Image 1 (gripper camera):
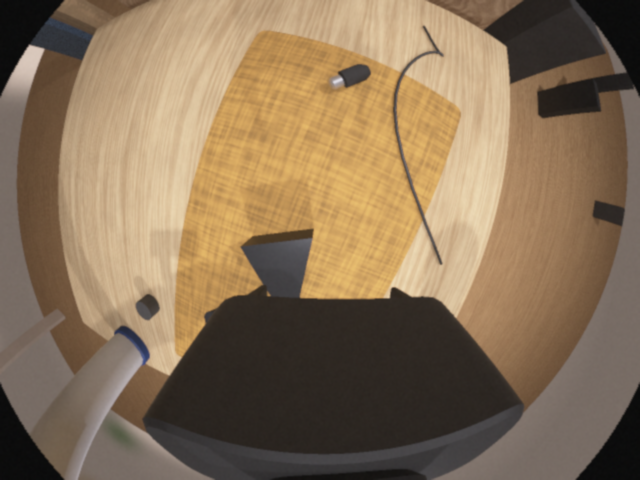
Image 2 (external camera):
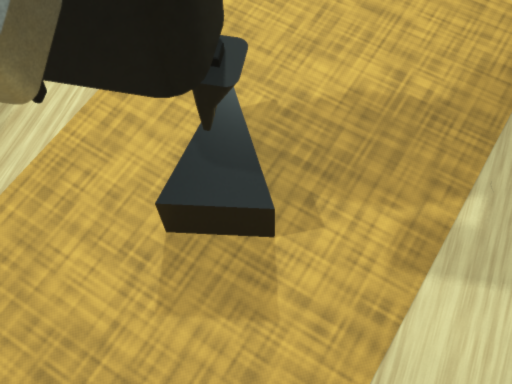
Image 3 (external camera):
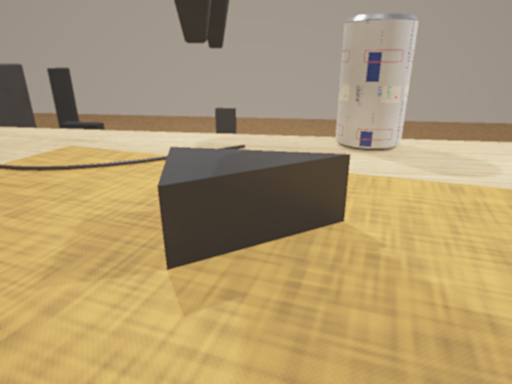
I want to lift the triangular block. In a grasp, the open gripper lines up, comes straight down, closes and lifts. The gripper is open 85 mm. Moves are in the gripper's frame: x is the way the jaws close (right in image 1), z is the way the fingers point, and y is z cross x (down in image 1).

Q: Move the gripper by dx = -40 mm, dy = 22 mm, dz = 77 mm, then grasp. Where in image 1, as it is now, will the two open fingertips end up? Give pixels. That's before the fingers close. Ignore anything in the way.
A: (248, 271) and (328, 274)

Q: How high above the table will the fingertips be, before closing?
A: 16 mm

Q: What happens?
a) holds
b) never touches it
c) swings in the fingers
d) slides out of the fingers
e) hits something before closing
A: a
